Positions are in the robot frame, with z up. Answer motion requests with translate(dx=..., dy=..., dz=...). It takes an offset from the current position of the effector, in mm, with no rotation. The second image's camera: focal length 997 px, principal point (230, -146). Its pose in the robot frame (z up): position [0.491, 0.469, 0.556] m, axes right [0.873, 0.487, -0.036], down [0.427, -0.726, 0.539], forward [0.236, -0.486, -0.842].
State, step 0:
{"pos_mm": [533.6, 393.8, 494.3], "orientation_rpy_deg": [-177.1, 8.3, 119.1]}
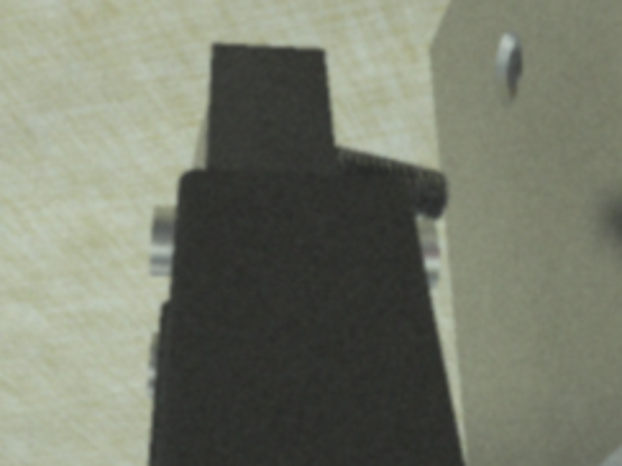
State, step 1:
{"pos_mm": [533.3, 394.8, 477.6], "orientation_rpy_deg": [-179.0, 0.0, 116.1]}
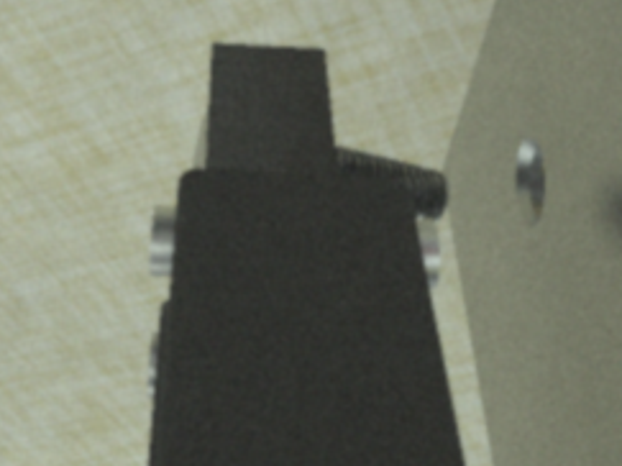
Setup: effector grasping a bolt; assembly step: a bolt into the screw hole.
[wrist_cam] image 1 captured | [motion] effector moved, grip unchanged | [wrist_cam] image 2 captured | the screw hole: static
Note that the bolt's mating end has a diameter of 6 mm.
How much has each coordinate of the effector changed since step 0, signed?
[-0.3, 1.0, -16.7]
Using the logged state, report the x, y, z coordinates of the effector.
[533.3, 394.8, 477.6]
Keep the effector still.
translate(dx=0.0, dy=0.0, dz=0.0)
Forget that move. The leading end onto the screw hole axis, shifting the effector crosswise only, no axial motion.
translate(dx=-1.2, dy=2.7, dz=-0.9)
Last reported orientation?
[-179.0, 0.0, 116.1]
